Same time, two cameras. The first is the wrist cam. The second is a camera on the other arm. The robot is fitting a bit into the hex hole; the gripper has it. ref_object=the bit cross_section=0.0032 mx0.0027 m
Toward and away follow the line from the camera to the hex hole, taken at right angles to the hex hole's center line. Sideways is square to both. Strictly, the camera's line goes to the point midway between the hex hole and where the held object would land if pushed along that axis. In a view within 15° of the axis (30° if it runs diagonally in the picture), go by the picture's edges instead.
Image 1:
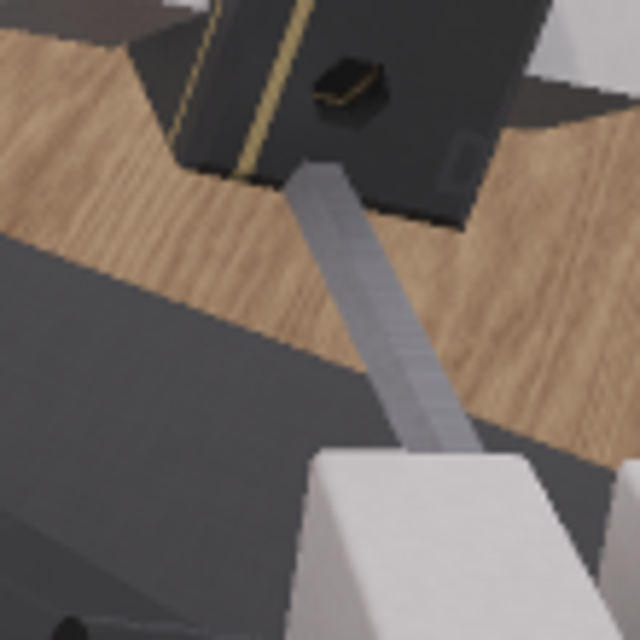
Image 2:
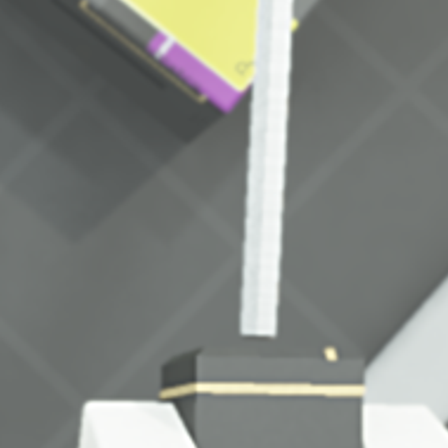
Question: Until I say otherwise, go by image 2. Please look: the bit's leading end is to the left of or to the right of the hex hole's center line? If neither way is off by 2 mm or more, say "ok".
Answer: ok
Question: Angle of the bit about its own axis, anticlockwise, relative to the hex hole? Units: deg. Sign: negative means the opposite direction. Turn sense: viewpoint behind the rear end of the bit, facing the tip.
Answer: 12
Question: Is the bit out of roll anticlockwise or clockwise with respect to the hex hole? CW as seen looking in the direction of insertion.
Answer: Anticlockwise
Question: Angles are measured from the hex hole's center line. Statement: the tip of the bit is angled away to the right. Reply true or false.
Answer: false
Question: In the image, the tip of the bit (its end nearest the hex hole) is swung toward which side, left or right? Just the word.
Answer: left
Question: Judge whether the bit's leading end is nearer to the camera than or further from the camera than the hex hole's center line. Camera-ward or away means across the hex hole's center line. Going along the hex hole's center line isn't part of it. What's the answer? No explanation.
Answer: Further
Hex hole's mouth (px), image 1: (351, 93)
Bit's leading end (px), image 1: (316, 189)
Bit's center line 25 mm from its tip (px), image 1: (430, 423)
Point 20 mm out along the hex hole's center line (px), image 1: (452, 277)
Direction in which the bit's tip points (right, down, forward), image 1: [0.03, -0.44, 0.90]
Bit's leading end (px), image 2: (258, 337)
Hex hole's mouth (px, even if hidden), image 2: (264, 354)
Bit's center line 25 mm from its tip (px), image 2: (272, 52)
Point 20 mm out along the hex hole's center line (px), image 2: (268, 120)
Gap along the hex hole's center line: 1.8 mm
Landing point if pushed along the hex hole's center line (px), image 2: (257, 357)
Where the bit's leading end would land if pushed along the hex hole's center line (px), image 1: (308, 173)
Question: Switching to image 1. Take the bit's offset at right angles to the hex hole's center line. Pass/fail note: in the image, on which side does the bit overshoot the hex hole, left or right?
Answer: Left
